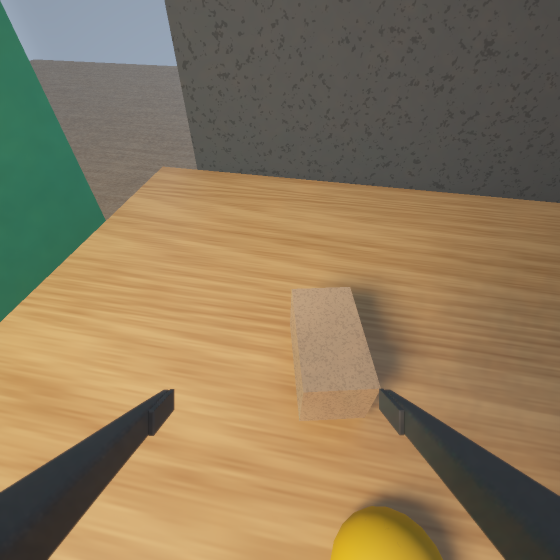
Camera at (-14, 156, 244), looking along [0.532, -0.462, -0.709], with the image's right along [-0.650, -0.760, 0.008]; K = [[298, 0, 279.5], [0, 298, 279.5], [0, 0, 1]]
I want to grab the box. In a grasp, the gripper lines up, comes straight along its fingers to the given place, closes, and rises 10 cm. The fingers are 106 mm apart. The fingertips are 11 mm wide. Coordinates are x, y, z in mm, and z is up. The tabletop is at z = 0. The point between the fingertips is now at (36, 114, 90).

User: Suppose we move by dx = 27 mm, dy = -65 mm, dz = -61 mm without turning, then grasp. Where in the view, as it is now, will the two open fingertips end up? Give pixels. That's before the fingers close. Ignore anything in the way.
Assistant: (251, 354) and (381, 354)

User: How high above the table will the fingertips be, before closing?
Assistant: 29 mm

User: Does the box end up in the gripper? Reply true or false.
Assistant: true

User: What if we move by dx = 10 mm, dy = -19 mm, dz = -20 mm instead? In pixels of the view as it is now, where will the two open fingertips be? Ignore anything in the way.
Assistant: (203, 381) and (375, 381)

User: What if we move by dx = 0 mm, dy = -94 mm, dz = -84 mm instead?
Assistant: (299, 370) and (421, 369)

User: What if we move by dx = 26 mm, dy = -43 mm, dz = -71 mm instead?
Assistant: (231, 377) and (363, 377)

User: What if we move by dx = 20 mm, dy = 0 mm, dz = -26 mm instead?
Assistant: (170, 392) and (341, 391)

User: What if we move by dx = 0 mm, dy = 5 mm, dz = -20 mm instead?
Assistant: (175, 419) and (364, 419)

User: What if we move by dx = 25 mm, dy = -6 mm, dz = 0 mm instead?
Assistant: (165, 358) and (349, 358)

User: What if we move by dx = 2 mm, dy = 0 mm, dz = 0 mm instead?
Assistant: (172, 395) and (375, 395)
